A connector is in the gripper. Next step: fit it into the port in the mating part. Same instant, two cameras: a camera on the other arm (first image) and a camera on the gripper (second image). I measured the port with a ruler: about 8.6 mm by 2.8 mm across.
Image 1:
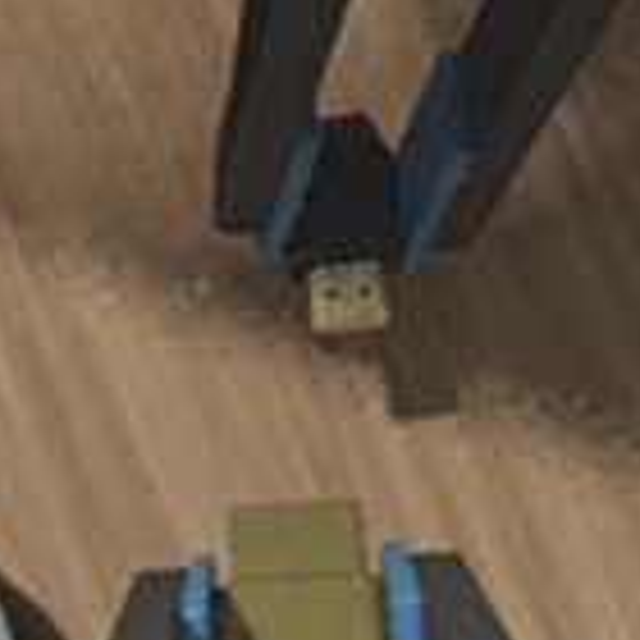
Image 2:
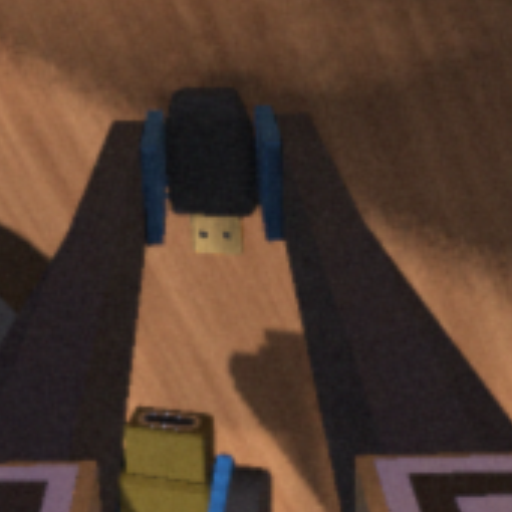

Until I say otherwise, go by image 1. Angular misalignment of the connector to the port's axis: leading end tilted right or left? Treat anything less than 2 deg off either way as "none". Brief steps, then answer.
Leading end at (351, 324)
20 mm back along its center line: (334, 168)
If it were straight, that would be at (339, 175)
The difference has a component of 4.8 px left
At about 8.81 px/mm, that's 4.8 / 8.81 = 0.5 mm
Its back end leans asin(0.5 / 20) = 1° that way, so its leading end points right
=> none

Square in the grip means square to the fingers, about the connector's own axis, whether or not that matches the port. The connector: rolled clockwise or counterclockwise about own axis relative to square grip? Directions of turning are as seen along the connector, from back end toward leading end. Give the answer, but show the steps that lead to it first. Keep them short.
Across its leading end, its midline runs from (314, 329) to (388, 320)
Square in the fingers, that would run from (315, 323) to (387, 325)
So it's rolled about 17° clockwise
=> clockwise

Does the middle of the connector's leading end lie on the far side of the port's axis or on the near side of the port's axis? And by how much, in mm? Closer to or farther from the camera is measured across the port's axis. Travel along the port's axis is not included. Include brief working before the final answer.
Image 1: leading end at (351, 324), port at (294, 516)
Image 2: leading end at (219, 251), port at (168, 420)
Let g be the gap along the axis, d the offset away from image 1's camera, and s the offset to the right in image 1
s ≈ 7.3 mm
In image 1 it looks 20.6 mm out along the axis: 0.9 g - 0.44 d + 0.01 s = 20.6
In image 2 it looks 24.6 mm out along the axis: 0.86 g + 0.49 d - 0.17 s = 24.6
Solving: g = 26.2 mm, d = 6.8 mm
=> 6.8 mm to the far side

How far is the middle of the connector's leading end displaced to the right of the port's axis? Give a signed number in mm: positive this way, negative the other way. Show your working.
Leading end at (351, 324), port at (294, 516)
Gap along the axis ≈ 26.2 mm
Pushed straight in, it lands at (368, 540)
Its miss has a component of 72.3 px right
Scale that way ≈ 9.88 px/mm
Offset = 72.3 / 9.88 = 7.3 mm
=> +7.3
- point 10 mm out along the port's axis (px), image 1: (289, 428)
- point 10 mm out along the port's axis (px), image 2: (165, 362)
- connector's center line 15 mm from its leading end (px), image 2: (210, 159)
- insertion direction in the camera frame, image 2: [0.06, 0.96, 0.28]
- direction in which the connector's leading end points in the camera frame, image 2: [0.11, 0.94, 0.33]
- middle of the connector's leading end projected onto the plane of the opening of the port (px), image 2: (225, 403)
